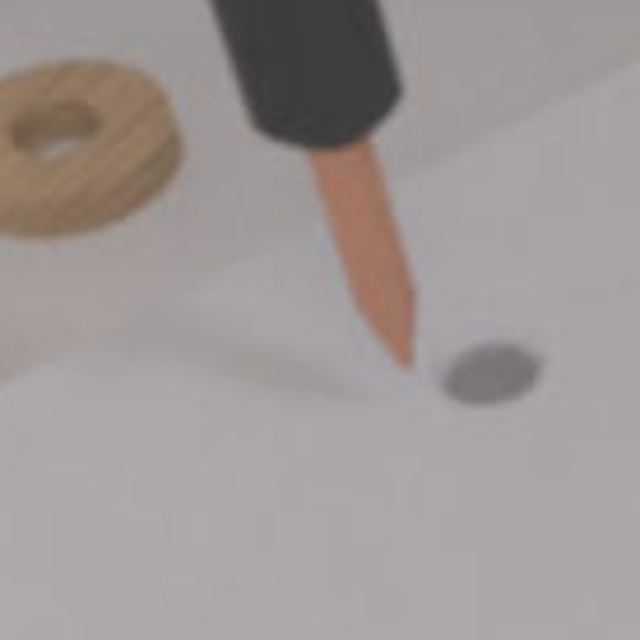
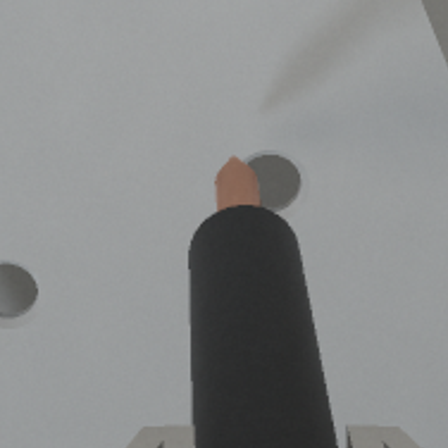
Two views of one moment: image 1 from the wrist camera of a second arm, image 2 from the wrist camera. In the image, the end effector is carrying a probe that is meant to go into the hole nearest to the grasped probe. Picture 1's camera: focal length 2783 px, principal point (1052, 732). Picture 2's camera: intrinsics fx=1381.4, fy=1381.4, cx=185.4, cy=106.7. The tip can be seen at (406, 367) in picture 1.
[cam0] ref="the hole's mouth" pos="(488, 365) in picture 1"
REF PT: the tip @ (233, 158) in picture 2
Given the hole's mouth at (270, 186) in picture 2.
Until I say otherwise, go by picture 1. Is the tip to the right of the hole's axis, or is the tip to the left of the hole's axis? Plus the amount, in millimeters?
5.9 mm left
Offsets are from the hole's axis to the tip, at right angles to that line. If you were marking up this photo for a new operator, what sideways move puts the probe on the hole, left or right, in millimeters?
Right, 5.9 mm
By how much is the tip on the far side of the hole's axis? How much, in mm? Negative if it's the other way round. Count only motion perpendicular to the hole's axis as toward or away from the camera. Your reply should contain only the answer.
-4.3
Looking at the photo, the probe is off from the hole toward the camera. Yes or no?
Yes
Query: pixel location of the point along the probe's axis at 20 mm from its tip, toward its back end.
(340, 148)
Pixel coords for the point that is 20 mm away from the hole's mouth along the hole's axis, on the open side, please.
(434, 154)
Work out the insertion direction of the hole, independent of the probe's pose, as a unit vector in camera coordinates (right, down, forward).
[0.04, 0.64, 0.76]
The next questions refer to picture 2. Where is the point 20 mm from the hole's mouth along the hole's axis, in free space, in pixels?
(281, 267)
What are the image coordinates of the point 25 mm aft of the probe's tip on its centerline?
(244, 259)
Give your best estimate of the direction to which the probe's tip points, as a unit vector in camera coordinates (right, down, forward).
[-0.01, -0.34, 0.94]
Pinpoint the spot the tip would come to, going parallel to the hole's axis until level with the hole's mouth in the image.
(232, 140)
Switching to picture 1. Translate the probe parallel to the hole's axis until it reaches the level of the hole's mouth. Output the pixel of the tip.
(421, 419)
